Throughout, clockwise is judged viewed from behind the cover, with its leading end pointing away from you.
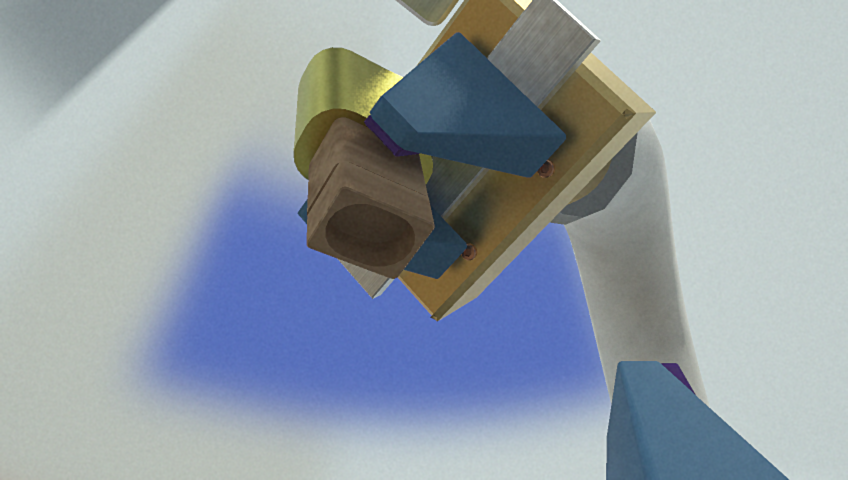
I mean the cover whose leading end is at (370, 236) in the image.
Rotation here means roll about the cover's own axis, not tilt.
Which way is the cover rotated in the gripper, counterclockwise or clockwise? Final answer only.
Clockwise
